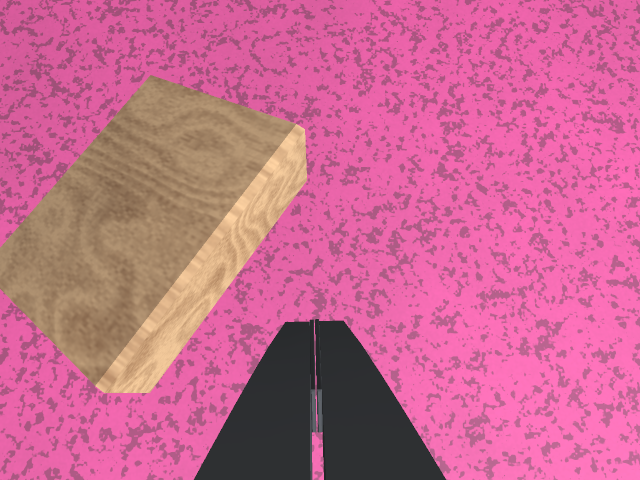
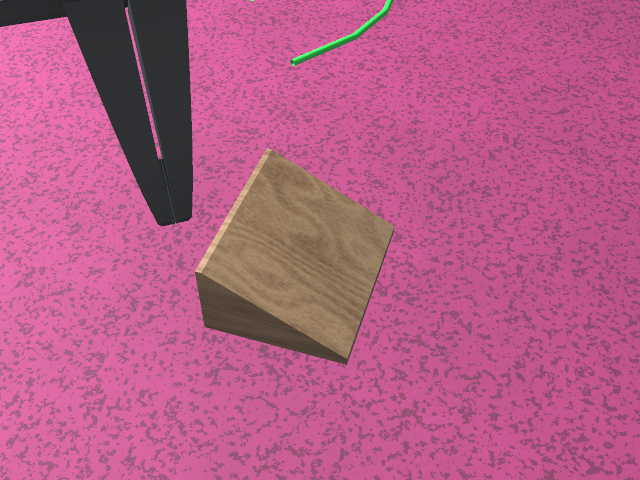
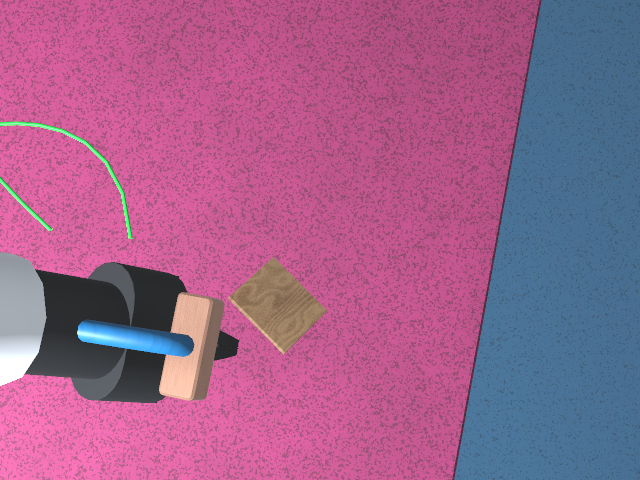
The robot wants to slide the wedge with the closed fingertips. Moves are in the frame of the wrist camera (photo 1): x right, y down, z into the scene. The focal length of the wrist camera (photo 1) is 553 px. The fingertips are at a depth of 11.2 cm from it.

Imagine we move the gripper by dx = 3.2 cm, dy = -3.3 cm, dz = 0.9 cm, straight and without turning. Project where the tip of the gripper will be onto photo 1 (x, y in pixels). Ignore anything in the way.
(461, 181)

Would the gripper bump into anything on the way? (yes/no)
no

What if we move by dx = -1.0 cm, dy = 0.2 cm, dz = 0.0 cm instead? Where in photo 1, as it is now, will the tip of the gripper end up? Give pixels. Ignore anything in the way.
(264, 348)

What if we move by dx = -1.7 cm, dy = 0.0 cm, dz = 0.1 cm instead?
(230, 336)
